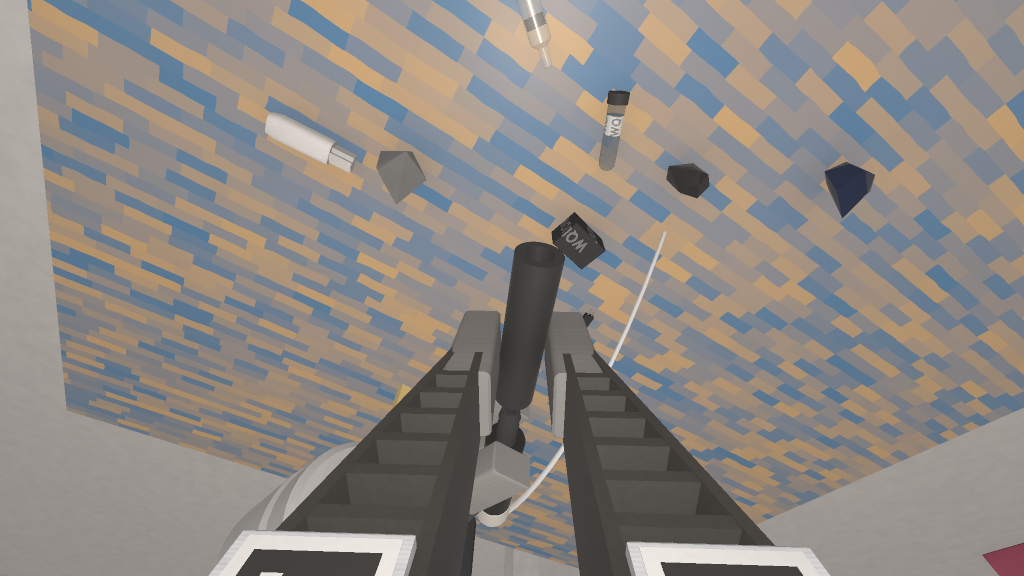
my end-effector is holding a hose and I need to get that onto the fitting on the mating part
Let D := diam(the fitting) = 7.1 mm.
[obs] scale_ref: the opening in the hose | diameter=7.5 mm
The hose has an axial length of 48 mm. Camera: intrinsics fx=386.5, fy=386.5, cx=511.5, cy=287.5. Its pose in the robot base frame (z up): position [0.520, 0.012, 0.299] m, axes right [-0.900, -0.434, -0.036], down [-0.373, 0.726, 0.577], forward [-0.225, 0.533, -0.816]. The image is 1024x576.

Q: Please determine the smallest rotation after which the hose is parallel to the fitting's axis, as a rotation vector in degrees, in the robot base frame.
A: [-3, -1, 0]
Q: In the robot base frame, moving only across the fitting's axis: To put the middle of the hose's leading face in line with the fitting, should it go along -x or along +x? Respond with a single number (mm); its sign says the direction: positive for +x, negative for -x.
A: -0.1
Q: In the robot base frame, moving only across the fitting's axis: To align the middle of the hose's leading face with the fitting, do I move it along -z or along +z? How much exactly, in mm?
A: 0.1 mm -z
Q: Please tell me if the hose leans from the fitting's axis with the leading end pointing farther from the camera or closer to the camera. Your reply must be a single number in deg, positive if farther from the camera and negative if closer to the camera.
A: -3
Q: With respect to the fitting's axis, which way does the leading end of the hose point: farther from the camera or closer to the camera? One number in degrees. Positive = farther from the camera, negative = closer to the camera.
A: -3
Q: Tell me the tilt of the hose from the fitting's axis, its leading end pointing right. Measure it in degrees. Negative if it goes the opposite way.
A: 0
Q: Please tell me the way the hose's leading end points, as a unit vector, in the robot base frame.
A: [-0.32, 0.95, 0.01]
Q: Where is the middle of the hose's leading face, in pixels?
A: (513, 394)
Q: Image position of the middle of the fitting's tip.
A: (511, 408)
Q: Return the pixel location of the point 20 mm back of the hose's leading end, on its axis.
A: (522, 345)
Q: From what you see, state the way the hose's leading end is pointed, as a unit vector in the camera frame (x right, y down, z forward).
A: [-0.12, 0.82, 0.57]
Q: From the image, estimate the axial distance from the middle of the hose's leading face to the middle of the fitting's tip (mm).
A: 7.1
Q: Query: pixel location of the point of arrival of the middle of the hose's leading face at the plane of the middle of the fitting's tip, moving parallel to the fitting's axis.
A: (510, 409)
